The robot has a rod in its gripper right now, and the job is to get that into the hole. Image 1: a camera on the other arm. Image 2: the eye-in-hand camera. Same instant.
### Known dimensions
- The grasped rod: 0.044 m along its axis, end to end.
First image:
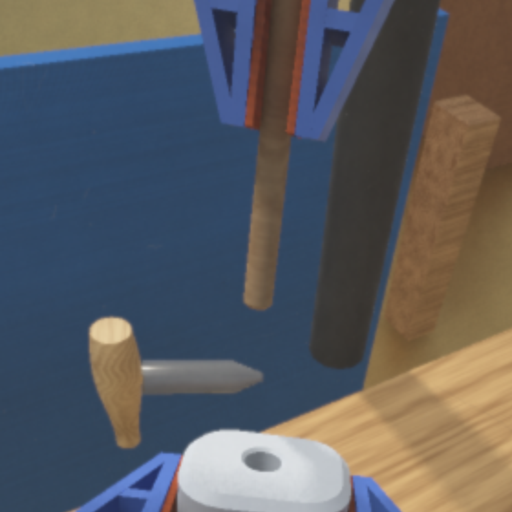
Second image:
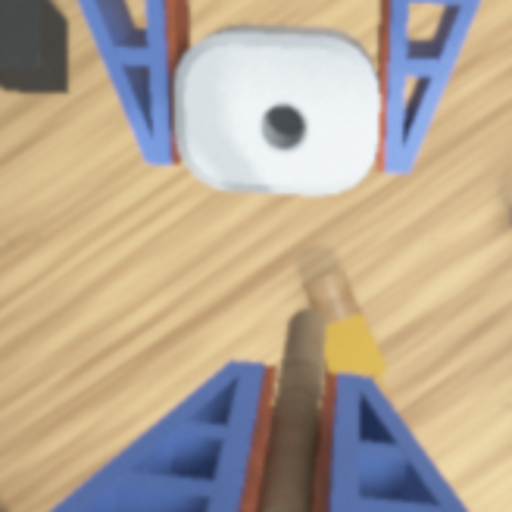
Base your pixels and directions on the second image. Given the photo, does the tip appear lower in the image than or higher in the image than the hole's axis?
Lower
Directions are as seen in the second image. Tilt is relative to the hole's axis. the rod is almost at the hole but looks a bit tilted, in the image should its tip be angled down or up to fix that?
its tip should be angled down.
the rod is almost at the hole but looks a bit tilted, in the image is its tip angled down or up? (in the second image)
its tip is angled up.
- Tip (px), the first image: (257, 306)
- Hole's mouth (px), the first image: (263, 459)
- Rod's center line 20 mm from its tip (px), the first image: (271, 168)
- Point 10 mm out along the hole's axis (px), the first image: (270, 397)
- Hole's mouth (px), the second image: (282, 127)
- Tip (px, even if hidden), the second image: (307, 325)
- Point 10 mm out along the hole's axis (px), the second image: (277, 141)
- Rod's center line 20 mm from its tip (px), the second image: (297, 400)
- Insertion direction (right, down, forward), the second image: [-0.05, -0.34, 0.94]
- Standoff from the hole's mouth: 15 mm
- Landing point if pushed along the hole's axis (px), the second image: (312, 287)
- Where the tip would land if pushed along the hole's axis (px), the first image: (249, 391)
